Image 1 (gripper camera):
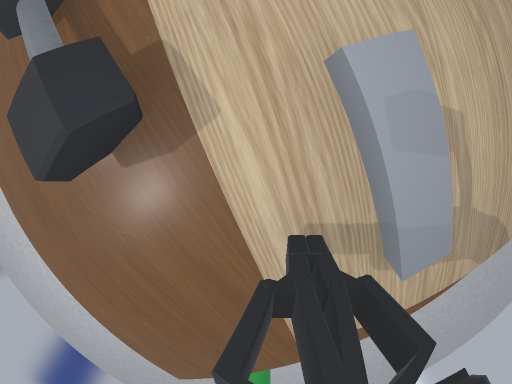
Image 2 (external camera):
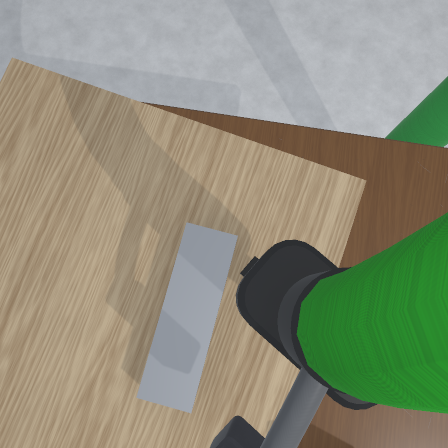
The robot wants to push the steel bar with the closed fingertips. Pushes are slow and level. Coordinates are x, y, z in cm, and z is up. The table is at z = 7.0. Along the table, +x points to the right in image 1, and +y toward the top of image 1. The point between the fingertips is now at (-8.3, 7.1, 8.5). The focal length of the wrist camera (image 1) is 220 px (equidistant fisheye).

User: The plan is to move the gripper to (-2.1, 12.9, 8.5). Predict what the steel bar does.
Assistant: It slides along with almost no turn.
